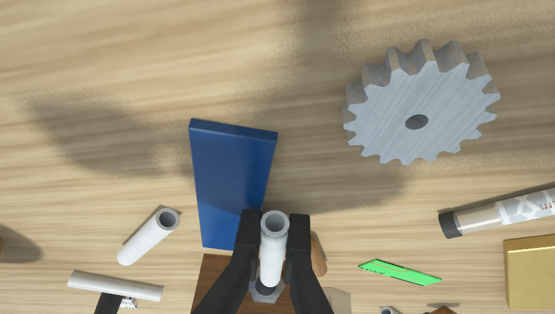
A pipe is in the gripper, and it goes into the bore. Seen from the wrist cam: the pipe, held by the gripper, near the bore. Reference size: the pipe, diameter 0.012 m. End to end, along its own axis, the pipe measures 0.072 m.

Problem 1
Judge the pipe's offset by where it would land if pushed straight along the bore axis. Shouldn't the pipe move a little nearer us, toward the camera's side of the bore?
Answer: Yes

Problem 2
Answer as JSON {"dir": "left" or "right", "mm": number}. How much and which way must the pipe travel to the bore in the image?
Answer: {"dir": "left", "mm": 2}

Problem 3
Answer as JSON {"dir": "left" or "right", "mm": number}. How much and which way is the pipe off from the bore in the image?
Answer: {"dir": "right", "mm": 2}
